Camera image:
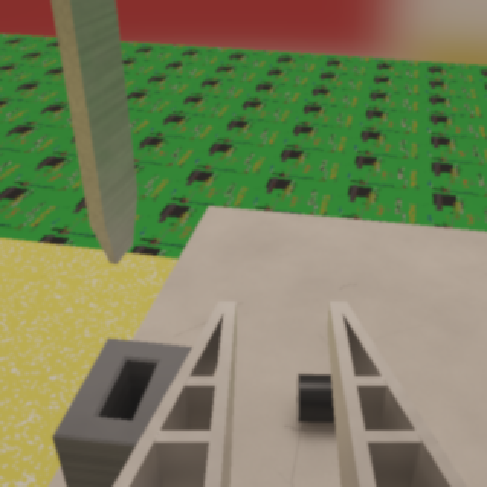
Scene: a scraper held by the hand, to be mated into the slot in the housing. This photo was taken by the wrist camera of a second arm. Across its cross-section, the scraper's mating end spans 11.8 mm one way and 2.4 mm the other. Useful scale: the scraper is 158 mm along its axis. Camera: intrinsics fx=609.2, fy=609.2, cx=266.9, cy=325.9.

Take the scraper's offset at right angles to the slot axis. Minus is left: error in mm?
2 mm

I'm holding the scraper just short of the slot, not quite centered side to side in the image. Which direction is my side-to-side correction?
Leftward.

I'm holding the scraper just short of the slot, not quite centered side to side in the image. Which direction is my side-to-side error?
Rightward.

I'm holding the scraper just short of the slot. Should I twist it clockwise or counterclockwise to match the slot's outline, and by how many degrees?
Counterclockwise, 5.1 degrees.

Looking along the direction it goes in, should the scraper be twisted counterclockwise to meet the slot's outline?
Yes.

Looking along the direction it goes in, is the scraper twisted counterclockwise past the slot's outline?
No.

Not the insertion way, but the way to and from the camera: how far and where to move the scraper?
1 mm farther from the camera

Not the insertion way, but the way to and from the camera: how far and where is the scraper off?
1 mm too close to the camera

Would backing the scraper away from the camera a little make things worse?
No
